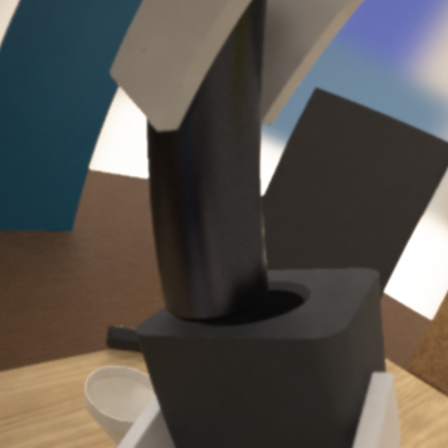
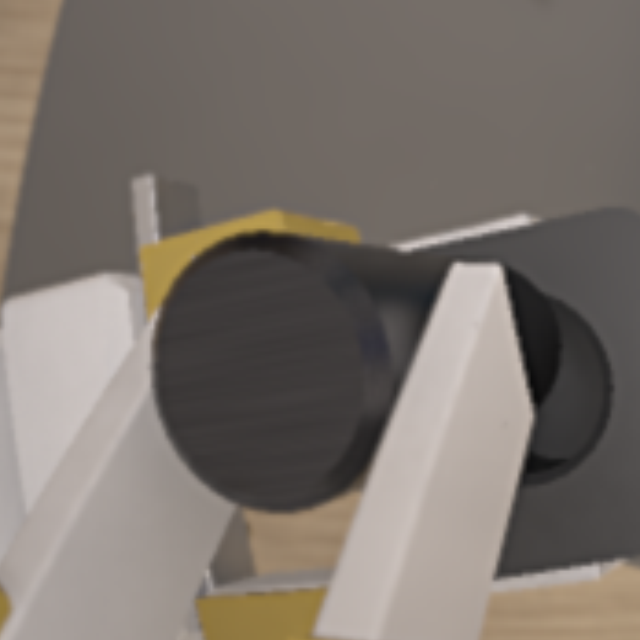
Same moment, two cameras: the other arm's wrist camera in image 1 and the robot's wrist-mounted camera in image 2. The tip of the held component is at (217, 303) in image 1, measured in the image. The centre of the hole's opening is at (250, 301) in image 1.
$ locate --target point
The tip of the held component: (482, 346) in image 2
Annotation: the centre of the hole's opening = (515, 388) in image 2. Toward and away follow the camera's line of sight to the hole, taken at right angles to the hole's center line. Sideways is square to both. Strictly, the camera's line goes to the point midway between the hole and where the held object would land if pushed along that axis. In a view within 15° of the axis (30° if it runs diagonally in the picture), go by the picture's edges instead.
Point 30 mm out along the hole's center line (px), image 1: (234, 175)
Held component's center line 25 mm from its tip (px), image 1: (206, 198)
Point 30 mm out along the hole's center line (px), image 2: (455, 391)
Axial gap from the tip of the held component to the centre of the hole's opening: 1 mm
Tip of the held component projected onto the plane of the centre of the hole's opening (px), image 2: (483, 346)
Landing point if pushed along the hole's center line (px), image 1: (218, 306)

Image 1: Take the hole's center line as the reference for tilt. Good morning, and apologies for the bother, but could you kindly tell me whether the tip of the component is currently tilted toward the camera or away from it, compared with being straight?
Away

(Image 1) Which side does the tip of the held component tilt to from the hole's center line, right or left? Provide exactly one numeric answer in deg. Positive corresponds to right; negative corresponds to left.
-2

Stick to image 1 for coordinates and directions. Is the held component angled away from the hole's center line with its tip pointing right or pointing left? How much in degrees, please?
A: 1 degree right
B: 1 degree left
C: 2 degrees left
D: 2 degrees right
C
